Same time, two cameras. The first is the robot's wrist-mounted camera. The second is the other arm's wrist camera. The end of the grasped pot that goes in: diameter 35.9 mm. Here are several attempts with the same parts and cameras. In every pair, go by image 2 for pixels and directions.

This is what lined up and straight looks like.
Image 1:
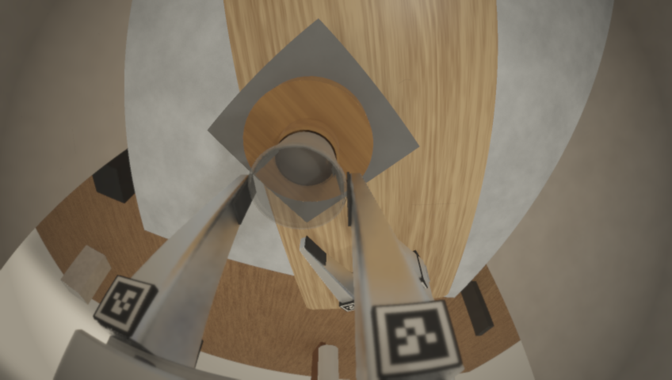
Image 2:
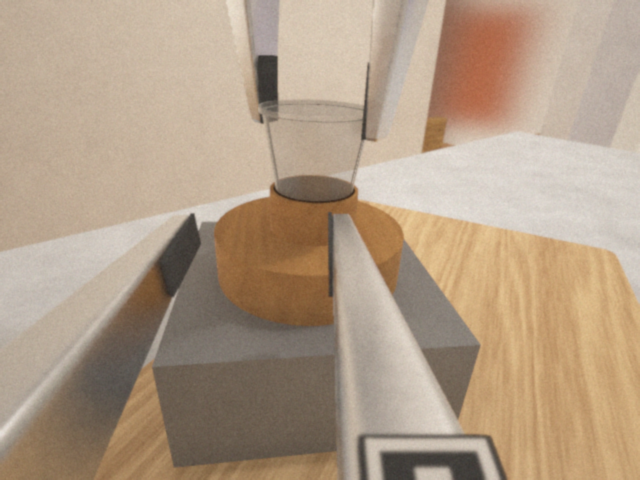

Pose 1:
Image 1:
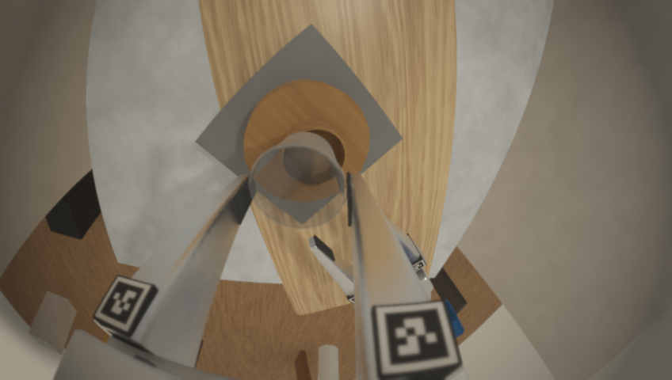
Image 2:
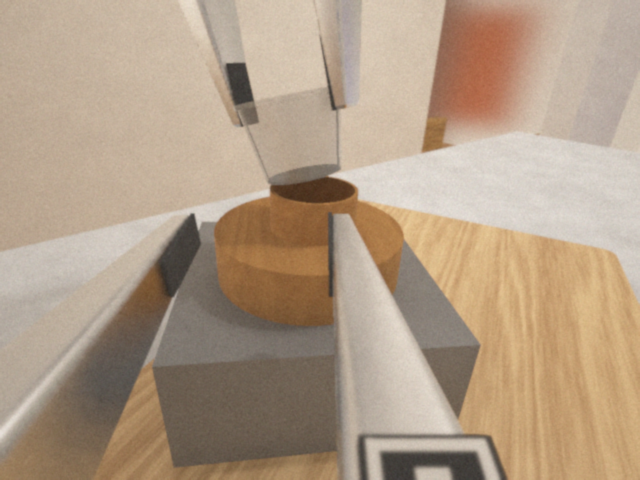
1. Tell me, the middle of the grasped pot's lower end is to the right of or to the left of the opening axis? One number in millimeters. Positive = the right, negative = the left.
-5.0
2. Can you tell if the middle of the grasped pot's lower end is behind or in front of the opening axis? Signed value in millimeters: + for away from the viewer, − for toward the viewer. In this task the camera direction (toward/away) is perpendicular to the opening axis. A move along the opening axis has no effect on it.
+5.6
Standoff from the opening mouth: 4.6 mm
